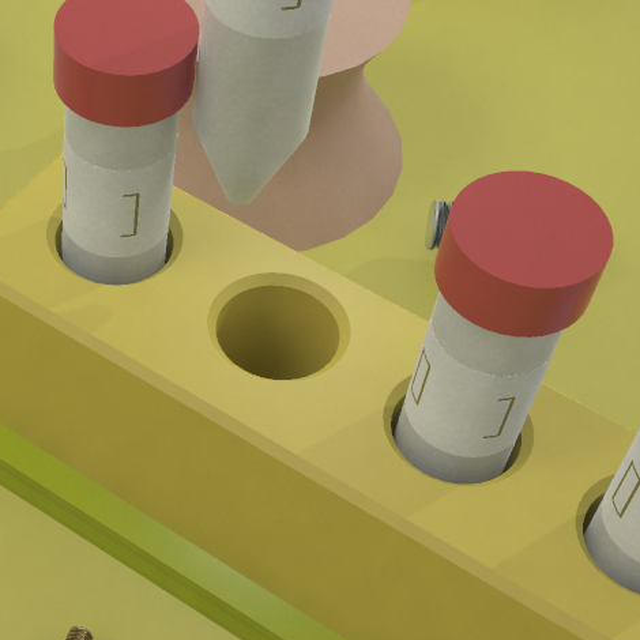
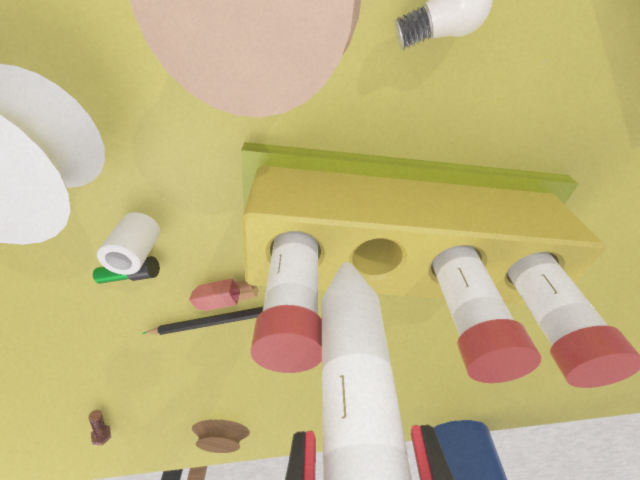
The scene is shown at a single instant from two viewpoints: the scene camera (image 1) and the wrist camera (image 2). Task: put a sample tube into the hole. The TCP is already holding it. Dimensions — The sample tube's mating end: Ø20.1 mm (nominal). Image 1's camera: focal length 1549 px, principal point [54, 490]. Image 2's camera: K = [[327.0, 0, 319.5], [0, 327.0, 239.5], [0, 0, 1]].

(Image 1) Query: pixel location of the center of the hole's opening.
[278, 325]
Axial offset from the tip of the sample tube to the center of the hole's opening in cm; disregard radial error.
1.54 cm
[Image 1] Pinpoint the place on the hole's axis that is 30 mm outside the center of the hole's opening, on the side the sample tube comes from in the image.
[301, 207]
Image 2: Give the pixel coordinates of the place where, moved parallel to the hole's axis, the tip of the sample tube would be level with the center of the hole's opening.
[344, 241]
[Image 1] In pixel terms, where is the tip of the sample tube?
[239, 195]
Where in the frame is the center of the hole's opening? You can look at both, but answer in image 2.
[377, 260]
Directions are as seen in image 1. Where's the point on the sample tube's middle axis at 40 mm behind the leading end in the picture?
[266, 14]
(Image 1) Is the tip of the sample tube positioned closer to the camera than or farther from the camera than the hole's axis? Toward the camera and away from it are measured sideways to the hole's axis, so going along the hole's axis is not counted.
Farther
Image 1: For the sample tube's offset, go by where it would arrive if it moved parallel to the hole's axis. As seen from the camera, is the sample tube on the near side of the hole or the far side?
far
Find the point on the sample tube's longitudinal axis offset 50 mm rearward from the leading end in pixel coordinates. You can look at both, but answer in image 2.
[358, 395]
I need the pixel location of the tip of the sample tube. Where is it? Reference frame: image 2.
[346, 267]
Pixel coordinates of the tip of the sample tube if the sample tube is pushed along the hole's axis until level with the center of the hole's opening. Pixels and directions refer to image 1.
[230, 254]
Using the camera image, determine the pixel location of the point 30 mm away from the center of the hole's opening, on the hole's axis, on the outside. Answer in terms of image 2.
[388, 314]
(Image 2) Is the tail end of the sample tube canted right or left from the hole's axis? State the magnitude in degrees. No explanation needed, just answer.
0°
